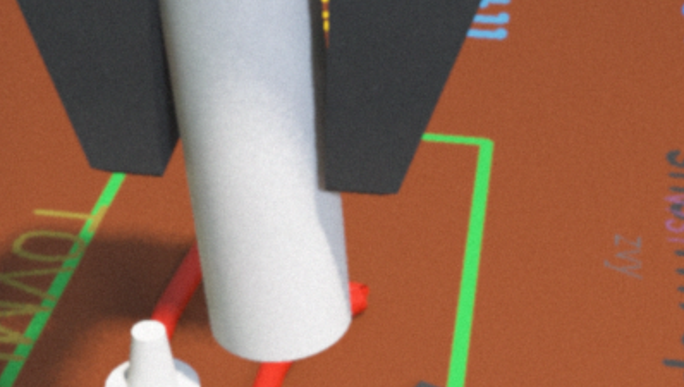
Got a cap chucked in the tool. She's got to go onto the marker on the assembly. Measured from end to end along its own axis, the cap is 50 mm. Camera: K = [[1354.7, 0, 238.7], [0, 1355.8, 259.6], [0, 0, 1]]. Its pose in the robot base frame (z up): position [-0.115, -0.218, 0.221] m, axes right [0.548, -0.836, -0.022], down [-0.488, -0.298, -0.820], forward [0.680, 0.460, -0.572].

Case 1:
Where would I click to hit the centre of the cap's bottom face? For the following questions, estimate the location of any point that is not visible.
[281, 319]
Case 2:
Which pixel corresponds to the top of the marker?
[148, 331]
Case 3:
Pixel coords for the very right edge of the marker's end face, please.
[164, 330]
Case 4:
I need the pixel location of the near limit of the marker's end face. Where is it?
[148, 340]
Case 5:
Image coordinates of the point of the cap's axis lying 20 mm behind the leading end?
[261, 162]
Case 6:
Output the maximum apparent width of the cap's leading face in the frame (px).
140
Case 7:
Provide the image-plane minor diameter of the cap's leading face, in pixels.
82
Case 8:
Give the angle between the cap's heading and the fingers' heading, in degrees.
6
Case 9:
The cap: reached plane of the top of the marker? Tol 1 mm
Yes
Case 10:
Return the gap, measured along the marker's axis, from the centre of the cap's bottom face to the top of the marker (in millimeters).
1
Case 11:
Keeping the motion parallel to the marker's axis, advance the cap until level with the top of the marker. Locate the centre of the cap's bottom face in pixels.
[281, 326]
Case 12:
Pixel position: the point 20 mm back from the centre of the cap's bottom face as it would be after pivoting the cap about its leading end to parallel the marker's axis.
[280, 163]
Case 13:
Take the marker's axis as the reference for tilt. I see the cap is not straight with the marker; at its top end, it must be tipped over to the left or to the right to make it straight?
It must be tipped to the right.
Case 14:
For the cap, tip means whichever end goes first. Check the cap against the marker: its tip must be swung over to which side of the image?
Left
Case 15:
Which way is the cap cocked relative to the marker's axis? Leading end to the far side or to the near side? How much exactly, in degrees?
2° to the near side
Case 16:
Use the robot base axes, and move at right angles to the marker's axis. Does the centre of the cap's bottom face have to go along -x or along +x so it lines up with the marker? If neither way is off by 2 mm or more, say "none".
-x
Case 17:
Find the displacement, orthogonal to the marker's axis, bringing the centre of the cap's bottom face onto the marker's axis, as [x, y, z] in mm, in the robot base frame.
[-8.4, 12.0, 0.0]
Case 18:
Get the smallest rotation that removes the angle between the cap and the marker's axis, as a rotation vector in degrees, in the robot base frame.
[5, 2, 0]
